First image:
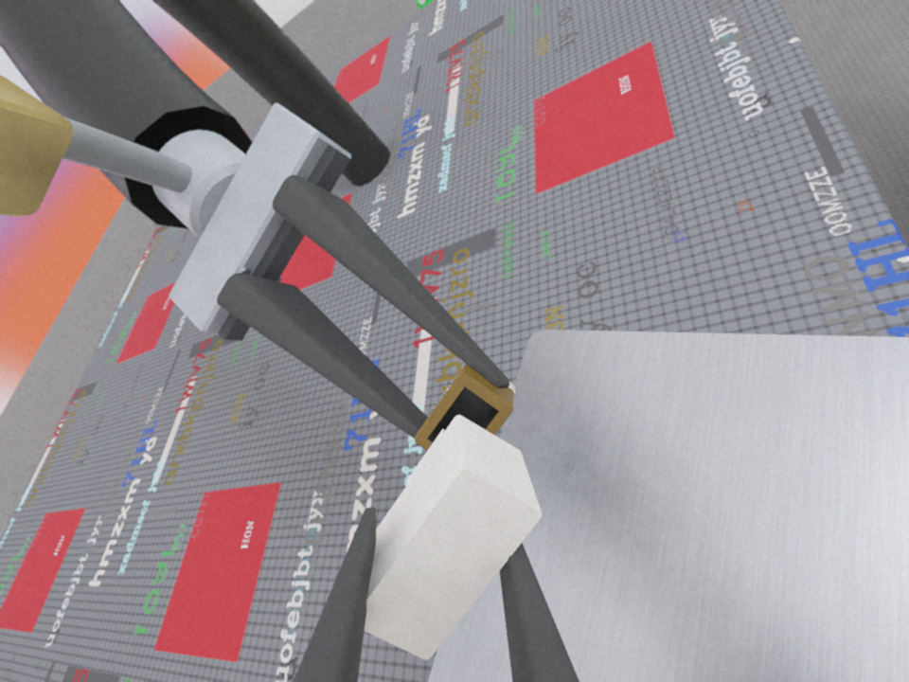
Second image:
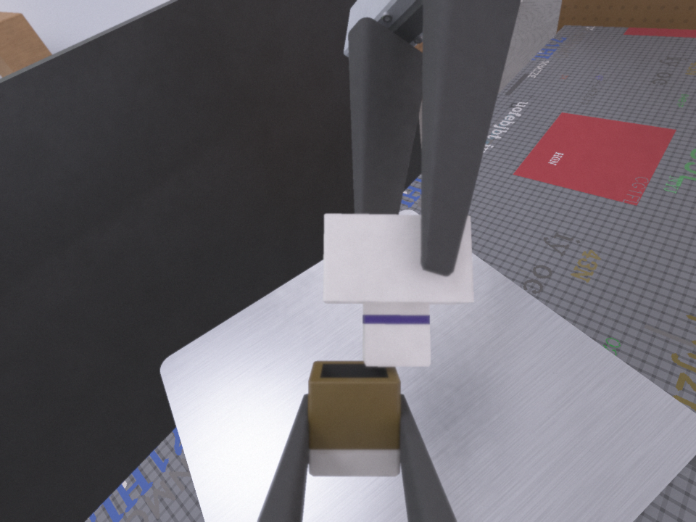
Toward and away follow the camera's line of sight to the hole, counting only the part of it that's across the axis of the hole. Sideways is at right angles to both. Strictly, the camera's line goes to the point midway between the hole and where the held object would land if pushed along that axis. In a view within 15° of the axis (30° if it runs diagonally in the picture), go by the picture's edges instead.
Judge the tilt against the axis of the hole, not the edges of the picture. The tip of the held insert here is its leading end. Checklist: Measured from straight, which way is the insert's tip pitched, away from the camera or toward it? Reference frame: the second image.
The tip is pitched 12.4° toward the camera.
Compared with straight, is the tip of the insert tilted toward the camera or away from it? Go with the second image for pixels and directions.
The tip is tilted 12.4° toward the camera.
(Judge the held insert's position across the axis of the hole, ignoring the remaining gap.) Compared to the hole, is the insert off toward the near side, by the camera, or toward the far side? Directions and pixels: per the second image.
Toward the far side, 2.9 mm.
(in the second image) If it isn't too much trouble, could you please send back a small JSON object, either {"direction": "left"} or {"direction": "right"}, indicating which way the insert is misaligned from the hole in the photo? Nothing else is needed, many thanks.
{"direction": "right"}
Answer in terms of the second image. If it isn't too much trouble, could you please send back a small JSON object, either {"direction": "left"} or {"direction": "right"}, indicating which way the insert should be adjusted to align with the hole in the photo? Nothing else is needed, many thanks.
{"direction": "left"}
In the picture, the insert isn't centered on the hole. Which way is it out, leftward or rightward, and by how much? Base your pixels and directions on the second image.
Rightward, 14.8 mm
